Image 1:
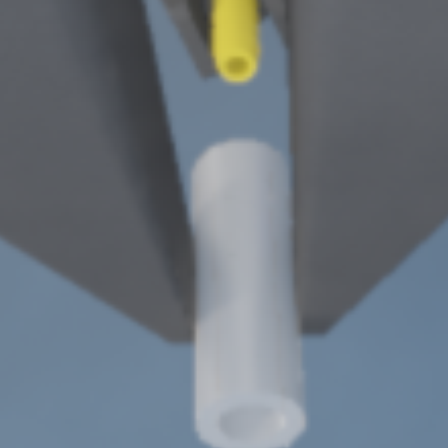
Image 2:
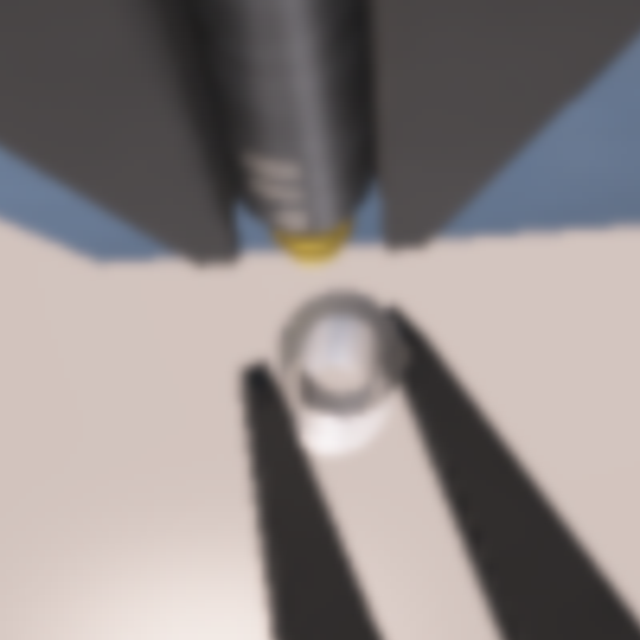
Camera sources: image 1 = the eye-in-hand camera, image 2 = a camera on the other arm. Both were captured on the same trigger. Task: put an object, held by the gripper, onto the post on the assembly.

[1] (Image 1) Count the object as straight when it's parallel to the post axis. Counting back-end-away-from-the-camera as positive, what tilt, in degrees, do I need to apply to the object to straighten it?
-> -8 degrees
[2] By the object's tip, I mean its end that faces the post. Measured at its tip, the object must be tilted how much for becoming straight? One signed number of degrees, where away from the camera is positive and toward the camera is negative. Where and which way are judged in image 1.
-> +8°
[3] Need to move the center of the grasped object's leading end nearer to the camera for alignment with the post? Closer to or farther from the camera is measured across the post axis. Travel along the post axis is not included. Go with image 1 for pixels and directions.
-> No
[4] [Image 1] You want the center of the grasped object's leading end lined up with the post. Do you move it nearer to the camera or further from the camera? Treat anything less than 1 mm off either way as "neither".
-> Further
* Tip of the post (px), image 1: [237, 66]
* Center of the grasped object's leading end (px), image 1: [241, 172]
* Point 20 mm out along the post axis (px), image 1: [240, 149]
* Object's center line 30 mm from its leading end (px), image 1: [248, 360]
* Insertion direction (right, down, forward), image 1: [-0.10, -0.68, 0.73]
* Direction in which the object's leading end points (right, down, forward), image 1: [-0.09, -0.77, 0.63]
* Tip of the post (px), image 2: [313, 234]
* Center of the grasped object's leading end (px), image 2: [341, 353]
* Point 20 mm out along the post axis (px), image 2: [323, 300]
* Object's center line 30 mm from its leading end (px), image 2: [335, 389]
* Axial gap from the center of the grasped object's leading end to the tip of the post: 28.9 mm
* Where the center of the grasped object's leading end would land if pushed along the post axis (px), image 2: [330, 266]
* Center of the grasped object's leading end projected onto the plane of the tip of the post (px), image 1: [237, 48]
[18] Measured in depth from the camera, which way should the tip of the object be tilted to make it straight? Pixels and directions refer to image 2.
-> Away from the camera
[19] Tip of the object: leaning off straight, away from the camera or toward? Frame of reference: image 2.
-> Toward
